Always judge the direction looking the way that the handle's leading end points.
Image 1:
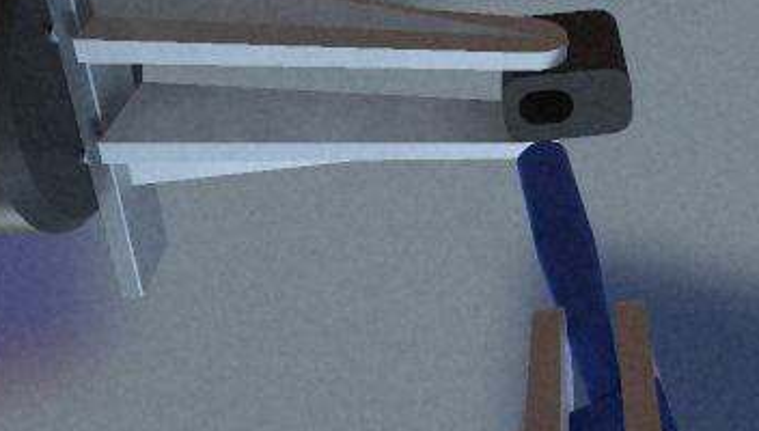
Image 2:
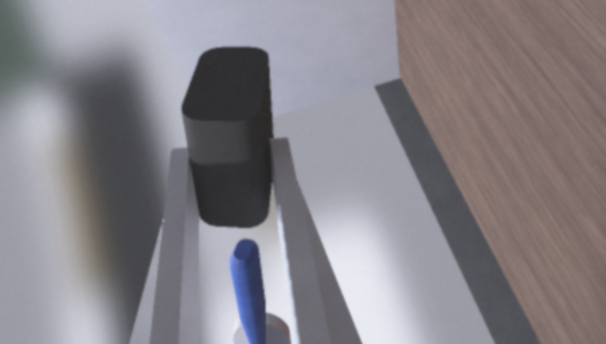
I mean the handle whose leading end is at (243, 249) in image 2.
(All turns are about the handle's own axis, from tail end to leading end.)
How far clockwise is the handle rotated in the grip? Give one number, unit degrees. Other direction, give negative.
-14.3
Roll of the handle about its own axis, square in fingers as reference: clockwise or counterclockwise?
Counterclockwise
